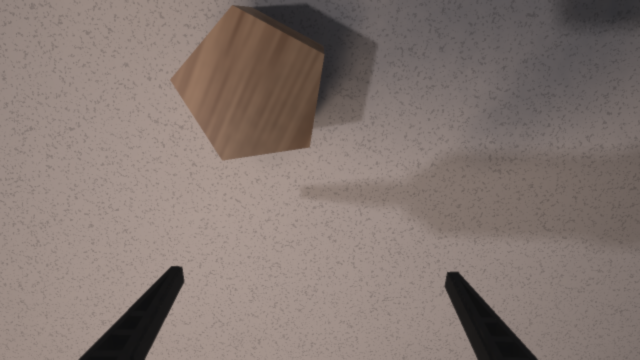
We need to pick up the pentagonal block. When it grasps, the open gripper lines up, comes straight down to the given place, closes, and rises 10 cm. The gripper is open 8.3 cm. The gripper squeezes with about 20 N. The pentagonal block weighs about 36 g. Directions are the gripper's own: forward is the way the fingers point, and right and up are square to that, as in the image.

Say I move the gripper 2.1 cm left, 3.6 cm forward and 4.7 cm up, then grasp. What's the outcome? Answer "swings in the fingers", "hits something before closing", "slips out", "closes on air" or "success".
success
